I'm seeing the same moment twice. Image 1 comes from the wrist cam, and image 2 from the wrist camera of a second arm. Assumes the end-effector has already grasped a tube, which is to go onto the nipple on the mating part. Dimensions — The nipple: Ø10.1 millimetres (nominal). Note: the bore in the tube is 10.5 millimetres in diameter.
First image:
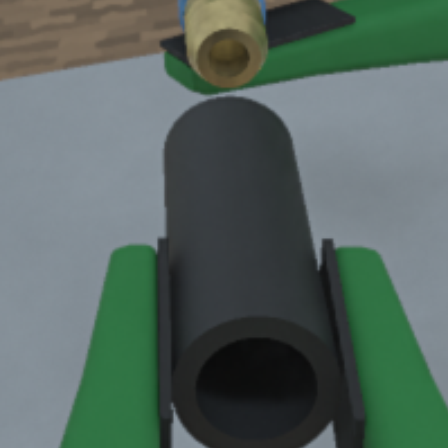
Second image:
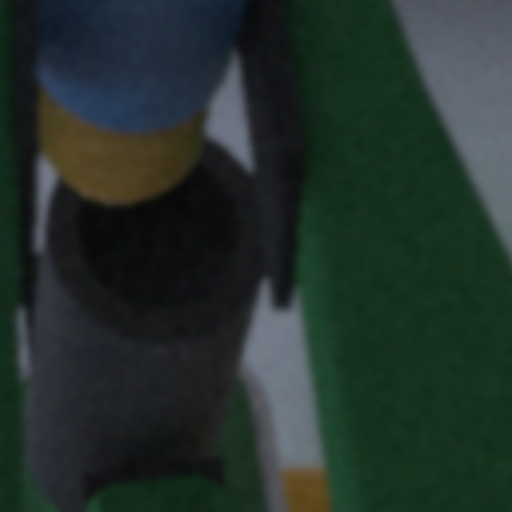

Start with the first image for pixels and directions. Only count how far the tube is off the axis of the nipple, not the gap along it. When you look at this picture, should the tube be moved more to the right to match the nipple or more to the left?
right
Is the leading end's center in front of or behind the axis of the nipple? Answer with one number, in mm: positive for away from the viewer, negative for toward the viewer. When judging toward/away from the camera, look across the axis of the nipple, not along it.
3.7
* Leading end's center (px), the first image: (228, 154)
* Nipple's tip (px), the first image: (228, 58)
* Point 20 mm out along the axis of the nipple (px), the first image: (238, 131)
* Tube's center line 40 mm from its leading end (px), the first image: (252, 360)
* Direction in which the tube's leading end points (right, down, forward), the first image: [0.01, -0.36, 0.93]
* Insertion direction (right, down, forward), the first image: [0.01, -0.36, 0.93]
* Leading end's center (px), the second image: (158, 228)
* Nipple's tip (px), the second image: (116, 138)
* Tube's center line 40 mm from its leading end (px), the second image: (122, 419)
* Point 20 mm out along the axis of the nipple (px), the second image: (99, 258)
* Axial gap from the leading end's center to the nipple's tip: 18.1 mm
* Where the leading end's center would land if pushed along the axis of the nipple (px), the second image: (178, 117)
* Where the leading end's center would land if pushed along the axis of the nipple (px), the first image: (220, 87)
